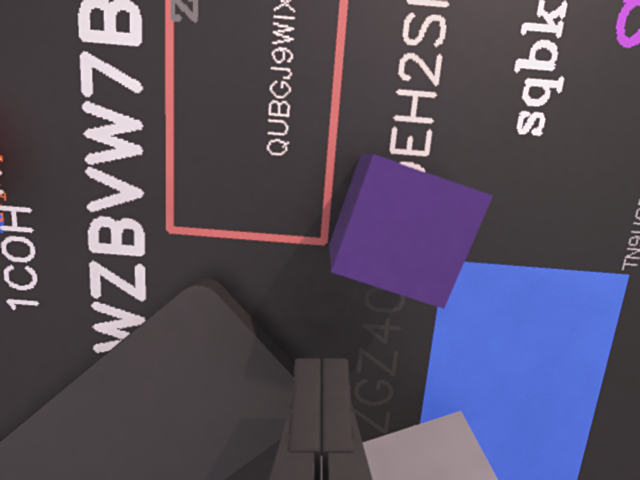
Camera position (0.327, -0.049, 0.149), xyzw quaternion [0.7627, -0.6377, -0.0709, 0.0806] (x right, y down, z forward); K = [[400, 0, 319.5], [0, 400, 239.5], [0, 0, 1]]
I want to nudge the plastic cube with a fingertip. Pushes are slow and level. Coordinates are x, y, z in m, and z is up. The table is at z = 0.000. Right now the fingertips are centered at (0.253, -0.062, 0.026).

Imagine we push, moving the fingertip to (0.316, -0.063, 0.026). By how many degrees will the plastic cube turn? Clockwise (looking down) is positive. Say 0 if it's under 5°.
52

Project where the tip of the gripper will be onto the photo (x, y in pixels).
(361, 196)

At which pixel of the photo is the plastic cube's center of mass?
(398, 223)

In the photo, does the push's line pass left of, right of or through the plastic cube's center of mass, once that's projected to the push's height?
Left of it

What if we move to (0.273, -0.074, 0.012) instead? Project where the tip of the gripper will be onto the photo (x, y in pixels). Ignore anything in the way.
(365, 313)

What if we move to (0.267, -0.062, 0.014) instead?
(328, 325)

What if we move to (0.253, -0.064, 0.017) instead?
(328, 364)
